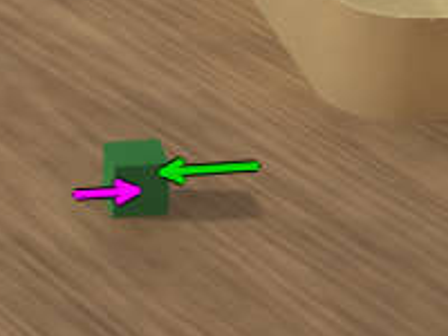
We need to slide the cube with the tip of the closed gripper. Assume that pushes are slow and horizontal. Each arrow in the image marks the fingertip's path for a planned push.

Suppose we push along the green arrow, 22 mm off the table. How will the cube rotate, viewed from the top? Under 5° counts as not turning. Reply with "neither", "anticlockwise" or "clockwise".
clockwise
